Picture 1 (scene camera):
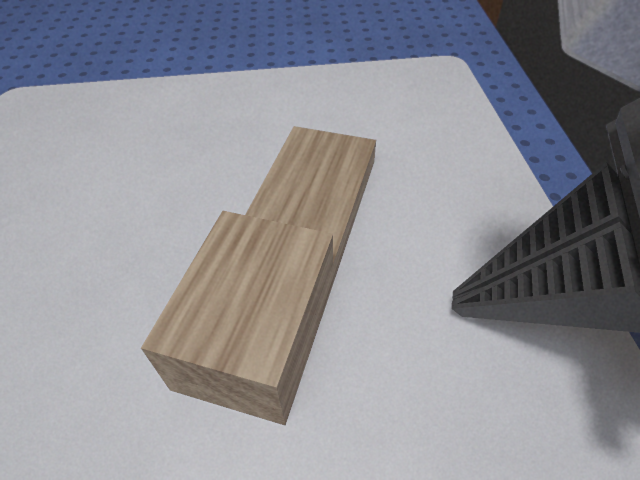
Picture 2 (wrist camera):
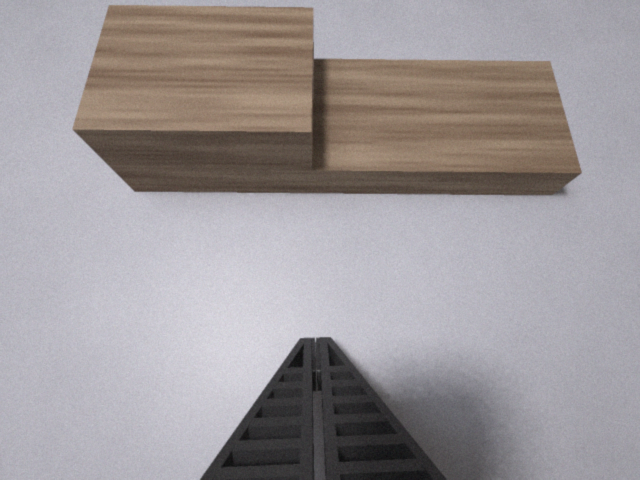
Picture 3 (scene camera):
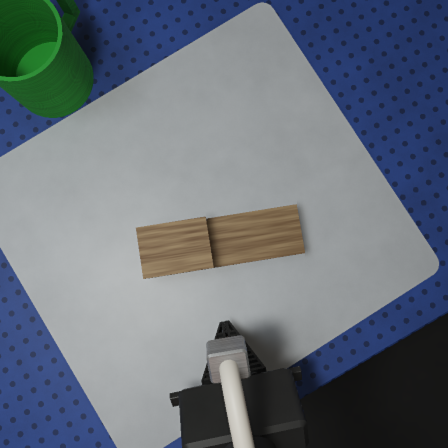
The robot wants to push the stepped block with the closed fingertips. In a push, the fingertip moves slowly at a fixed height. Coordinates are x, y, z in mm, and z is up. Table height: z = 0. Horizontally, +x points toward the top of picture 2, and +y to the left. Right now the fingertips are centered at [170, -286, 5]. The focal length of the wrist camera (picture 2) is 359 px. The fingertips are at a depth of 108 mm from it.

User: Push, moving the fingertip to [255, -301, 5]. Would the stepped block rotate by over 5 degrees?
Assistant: Yes.
